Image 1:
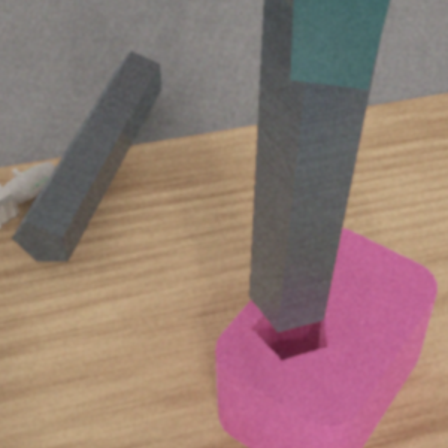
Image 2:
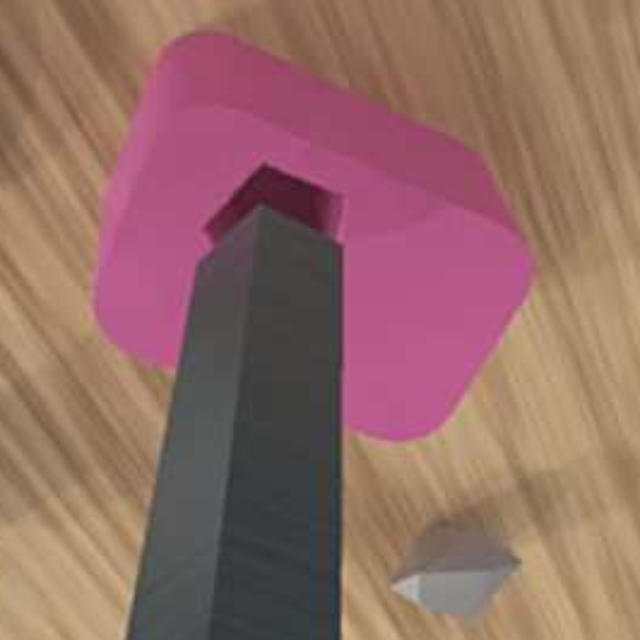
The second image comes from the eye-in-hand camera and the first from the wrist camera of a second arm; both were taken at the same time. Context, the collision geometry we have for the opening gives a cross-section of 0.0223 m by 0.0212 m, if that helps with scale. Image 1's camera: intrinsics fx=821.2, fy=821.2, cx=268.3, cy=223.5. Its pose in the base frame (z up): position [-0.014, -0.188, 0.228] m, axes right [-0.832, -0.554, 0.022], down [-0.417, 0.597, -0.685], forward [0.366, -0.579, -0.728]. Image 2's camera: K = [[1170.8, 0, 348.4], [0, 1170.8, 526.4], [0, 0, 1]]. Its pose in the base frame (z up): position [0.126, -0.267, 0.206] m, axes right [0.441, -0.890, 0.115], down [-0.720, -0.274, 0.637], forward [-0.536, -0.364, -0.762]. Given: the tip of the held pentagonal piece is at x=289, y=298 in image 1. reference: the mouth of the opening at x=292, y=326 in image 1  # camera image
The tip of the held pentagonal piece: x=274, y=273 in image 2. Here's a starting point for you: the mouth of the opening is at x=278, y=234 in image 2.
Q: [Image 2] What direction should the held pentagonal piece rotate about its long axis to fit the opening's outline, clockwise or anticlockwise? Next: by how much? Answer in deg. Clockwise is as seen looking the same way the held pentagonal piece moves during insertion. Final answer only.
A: anticlockwise, 2 deg

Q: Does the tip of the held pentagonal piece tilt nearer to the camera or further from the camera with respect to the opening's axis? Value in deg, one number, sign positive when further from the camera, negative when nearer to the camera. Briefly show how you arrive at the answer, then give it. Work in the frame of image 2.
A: If it were straight, the held pentagonal piece would be seen about 28° from end-on
It's seen about 30° from end-on
Its rear end leans 30 - 28 = 2° further from the camera, so its tip points nearer to the camera
Answer: -2

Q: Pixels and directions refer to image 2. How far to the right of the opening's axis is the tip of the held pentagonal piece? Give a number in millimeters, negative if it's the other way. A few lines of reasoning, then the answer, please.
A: Tip at x=274, y=273, opening at x=278, y=234
Gap along the axis ≈ 15.0 mm
Pushed straight in, it lands at x=268, y=227
Its miss has a component of 9.8 px to the left
Scale that way ≈ 6.37 px/mm
Offset = 9.8 / 6.37 = 1.5 mm
Answer: -1.5

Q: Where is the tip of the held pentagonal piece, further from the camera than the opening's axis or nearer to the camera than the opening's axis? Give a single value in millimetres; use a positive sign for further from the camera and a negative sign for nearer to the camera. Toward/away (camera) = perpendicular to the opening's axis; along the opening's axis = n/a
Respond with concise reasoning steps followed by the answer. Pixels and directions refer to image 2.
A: Image 2: tip at x=274, y=273, opening at x=278, y=234
Image 1: tip at x=289, y=298, opening at x=292, y=326
Let g be the gap along the axis, d the offset away from image 2's camera, and s the offset to the right in image 2
s ≈ -1.5 mm
In image 2 it looks 5.3 mm out along the axis: 0.44 g + 0.9 d + 0.01 s = 5.3
In image 1 it looks 7.6 mm out along the axis: 0.59 g + 0.04 d + 0.81 s = 7.6
Solving: g = 15.0 mm, d = -1.4 mm
Answer: -1.4

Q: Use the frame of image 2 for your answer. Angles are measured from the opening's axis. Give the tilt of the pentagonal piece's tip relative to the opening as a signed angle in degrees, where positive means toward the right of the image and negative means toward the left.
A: +7°

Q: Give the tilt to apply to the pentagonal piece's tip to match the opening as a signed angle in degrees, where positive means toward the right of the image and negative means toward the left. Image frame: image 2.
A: -7°
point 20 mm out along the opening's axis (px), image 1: x=295, y=283
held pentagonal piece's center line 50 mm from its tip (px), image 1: x=304, y=183
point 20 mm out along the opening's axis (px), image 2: x=288, y=296
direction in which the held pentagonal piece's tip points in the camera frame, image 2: [0.00, -0.67, 0.74]
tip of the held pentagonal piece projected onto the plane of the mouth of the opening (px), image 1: x=287, y=331

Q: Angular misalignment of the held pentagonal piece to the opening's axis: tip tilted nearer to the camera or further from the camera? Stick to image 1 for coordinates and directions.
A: further

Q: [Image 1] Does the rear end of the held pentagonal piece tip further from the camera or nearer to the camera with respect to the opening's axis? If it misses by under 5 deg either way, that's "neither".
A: nearer
